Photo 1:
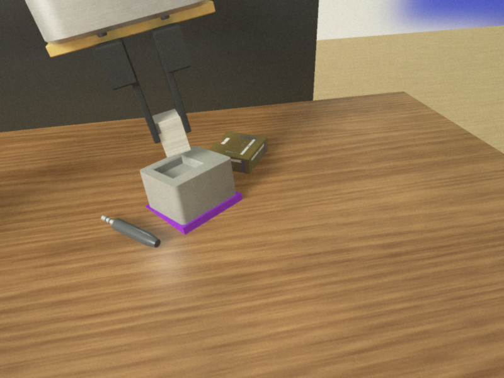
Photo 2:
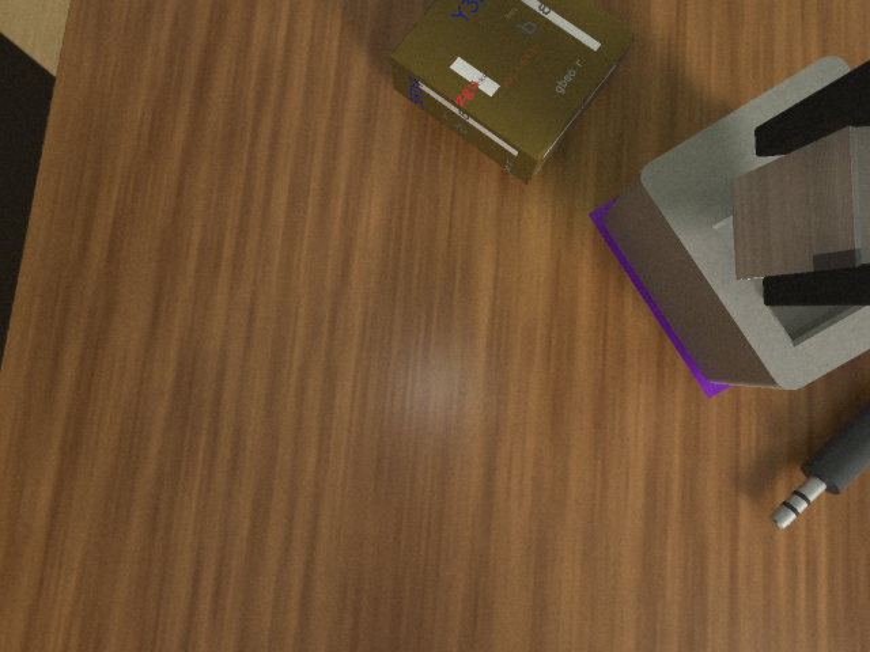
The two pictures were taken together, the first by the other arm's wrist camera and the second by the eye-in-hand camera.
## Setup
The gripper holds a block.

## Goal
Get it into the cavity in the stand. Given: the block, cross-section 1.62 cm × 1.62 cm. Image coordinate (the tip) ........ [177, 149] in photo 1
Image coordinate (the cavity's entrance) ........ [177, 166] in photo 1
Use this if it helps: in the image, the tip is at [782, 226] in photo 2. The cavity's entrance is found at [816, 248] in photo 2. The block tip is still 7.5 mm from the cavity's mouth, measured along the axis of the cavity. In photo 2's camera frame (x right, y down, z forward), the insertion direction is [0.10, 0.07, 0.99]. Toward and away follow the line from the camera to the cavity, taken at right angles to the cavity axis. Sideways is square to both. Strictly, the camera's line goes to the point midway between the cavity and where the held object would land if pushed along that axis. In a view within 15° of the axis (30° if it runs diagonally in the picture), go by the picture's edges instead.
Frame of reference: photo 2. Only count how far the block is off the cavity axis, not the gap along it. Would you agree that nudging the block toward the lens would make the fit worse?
Yes
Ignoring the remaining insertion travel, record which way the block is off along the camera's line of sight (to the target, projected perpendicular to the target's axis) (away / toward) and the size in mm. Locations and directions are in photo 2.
Toward, 8.2 mm
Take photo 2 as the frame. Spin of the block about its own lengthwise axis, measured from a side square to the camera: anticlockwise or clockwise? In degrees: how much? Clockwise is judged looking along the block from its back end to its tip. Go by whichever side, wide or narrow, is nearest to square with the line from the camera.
9.5° clockwise
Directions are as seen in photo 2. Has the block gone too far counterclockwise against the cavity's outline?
No
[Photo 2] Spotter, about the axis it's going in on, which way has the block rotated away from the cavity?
Clockwise
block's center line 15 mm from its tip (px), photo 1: [170, 129]
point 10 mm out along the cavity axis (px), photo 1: [174, 152]
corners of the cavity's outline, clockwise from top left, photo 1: [152, 168], [181, 155], [202, 163], [173, 177]
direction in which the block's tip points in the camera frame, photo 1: [0.20, 0.81, 0.55]
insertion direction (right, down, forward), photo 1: [0.11, 0.87, 0.49]
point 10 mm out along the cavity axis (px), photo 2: [859, 234]
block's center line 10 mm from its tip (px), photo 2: [829, 214]
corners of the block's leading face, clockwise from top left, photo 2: [729, 181], [831, 171], [836, 271], [734, 280]
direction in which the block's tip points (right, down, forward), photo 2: [0.04, -0.04, 1.00]
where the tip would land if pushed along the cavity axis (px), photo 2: [757, 238]
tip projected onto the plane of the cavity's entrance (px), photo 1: [179, 159]
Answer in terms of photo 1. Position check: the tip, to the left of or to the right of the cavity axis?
right
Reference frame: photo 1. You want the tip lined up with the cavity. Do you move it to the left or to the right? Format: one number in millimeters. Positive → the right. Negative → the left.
-2.2
